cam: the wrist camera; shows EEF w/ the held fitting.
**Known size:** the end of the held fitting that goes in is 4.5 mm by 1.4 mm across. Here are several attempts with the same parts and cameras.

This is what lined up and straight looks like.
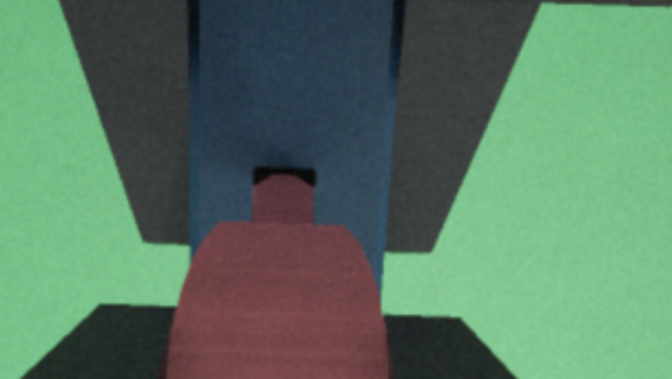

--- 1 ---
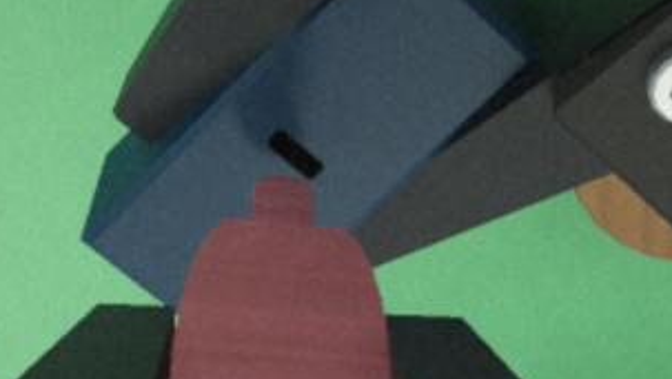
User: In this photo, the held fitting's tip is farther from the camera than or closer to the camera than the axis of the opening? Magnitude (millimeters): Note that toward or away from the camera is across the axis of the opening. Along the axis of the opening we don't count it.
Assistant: farther, 1 mm
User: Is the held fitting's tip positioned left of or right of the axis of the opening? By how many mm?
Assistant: left, 1 mm
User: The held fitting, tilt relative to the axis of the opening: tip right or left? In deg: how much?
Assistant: 0 degrees
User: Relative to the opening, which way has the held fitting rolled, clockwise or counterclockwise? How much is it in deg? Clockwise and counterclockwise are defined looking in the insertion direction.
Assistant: counterclockwise, 38 degrees
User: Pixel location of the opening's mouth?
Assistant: (295, 155)

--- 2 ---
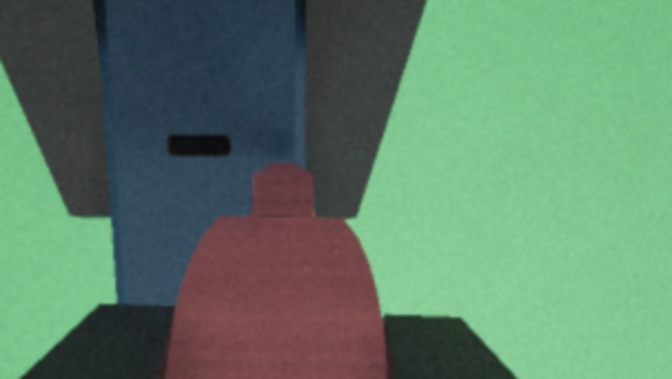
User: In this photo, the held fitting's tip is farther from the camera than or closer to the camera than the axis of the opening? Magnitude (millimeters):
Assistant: 0 mm
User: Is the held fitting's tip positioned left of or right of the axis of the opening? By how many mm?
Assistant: right, 7 mm
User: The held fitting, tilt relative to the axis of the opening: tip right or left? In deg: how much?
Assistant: 0 degrees
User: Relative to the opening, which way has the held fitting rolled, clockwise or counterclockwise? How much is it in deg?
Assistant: clockwise, 1 degree
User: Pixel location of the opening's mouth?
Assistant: (199, 145)

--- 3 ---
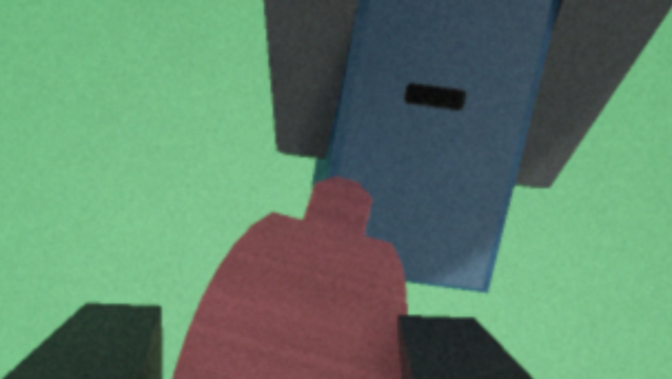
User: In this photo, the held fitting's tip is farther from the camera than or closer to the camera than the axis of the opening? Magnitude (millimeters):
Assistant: farther, 2 mm
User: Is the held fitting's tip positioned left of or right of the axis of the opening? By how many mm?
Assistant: left, 8 mm
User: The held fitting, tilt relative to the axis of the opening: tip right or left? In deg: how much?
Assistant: right, 8 degrees
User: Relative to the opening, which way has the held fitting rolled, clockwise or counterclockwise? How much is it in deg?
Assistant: clockwise, 4 degrees
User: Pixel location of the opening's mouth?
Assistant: (435, 96)

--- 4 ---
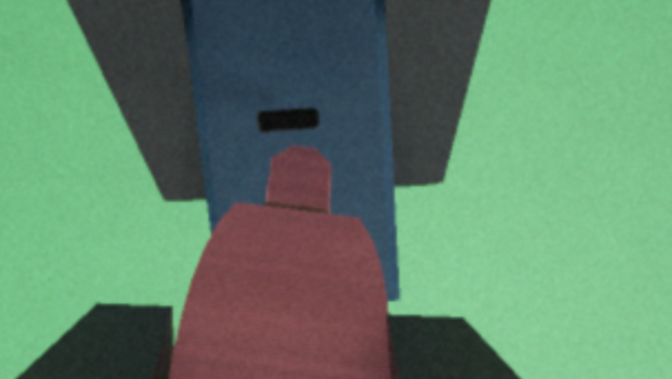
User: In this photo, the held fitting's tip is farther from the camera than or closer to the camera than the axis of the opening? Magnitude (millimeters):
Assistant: 0 mm
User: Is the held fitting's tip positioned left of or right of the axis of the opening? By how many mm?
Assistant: right, 1 mm
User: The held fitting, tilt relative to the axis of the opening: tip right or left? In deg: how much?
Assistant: right, 3 degrees
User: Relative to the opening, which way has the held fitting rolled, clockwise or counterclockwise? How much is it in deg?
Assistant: clockwise, 11 degrees
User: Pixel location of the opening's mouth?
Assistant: (287, 119)
